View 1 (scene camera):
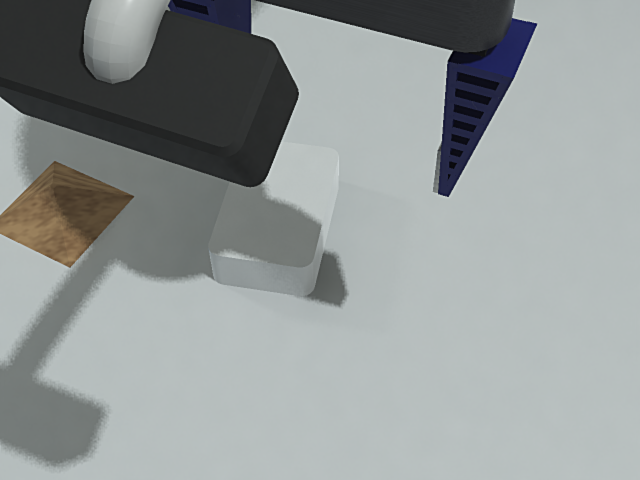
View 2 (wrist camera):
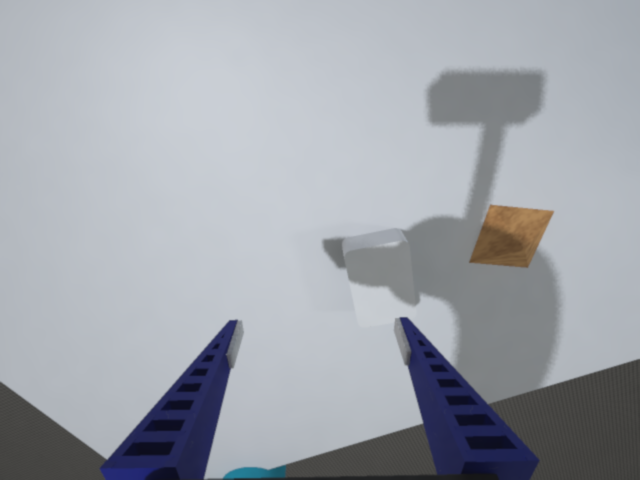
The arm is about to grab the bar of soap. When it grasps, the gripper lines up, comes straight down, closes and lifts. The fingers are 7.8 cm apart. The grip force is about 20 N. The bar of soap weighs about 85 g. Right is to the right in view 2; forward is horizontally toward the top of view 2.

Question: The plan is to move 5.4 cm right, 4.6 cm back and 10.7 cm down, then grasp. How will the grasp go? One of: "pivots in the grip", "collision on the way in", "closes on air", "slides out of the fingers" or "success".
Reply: success
